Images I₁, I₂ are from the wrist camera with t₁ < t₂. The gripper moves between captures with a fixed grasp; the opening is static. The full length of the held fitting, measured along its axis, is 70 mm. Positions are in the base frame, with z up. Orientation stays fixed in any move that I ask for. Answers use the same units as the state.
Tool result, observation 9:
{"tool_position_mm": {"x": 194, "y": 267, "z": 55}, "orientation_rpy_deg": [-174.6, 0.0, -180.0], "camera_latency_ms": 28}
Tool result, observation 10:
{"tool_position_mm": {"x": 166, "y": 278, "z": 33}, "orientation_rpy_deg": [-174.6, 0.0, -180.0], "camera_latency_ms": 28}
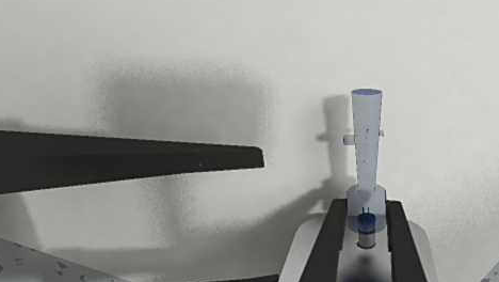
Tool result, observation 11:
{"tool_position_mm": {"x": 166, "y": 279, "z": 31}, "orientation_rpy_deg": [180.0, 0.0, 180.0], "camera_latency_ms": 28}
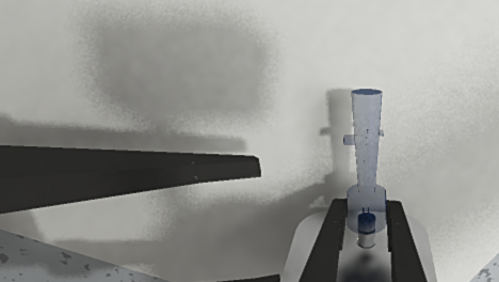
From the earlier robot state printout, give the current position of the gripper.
{"x": 166, "y": 279, "z": 31}
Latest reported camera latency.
28 ms
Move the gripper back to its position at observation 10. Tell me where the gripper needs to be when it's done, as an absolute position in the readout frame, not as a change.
{"x": 166, "y": 278, "z": 33}
